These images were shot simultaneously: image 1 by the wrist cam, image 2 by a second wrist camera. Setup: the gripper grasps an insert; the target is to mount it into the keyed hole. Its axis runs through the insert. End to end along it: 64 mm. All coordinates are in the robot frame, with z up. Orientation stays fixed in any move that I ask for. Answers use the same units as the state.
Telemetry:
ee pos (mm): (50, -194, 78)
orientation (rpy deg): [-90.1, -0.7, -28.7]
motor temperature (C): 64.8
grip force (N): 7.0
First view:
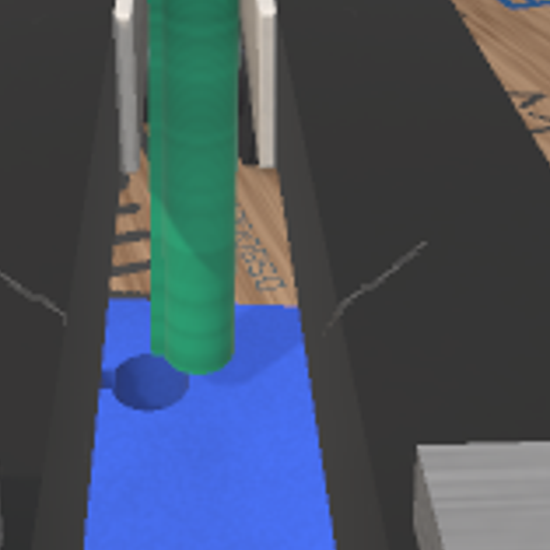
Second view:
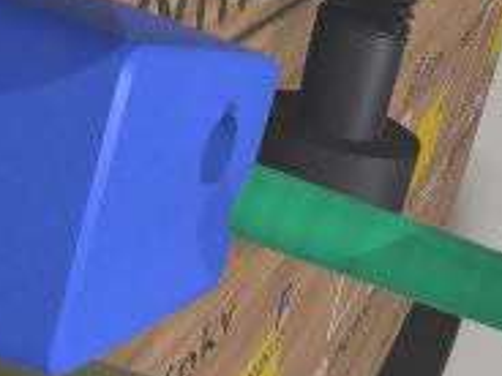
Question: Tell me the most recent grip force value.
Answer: 7.0 N
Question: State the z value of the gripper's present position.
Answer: 78 mm
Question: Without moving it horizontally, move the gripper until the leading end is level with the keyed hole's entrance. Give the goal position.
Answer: (50, -194, 74)
